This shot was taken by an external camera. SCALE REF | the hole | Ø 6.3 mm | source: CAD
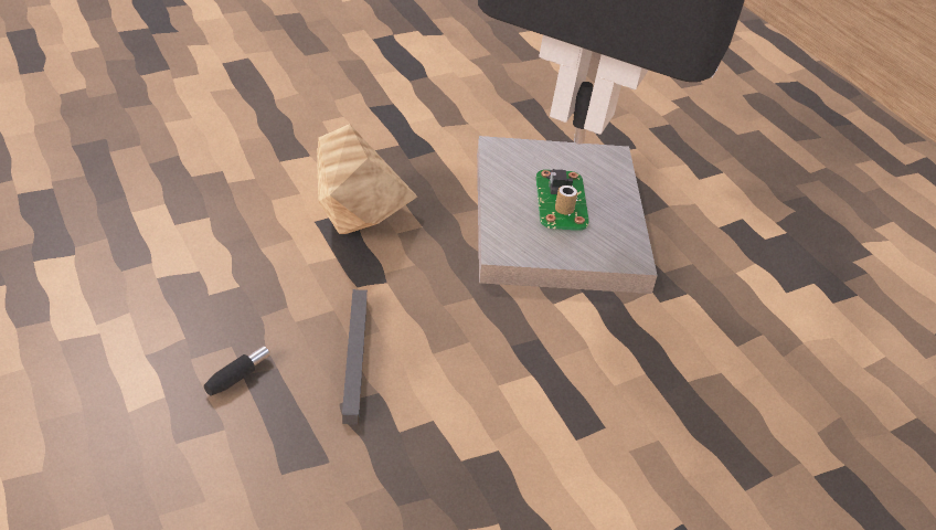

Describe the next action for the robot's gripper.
Swing the held component's back end 2.8° right, pivoting on its bottom. Shift the held component 0.8 mm left and 0.5 mm to the far side. Then slide it straight in.
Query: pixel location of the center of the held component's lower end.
(579, 142)
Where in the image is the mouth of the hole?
(568, 191)
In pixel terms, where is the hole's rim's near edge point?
(567, 194)
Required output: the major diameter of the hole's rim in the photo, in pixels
12 px
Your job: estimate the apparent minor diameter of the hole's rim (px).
7 px
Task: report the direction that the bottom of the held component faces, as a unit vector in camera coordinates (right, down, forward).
[-0.04, 0.76, 0.65]
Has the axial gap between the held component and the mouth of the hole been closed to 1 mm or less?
no
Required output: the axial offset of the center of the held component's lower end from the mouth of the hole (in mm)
32.0 mm
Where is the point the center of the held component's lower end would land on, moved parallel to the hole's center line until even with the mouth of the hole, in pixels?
(569, 191)
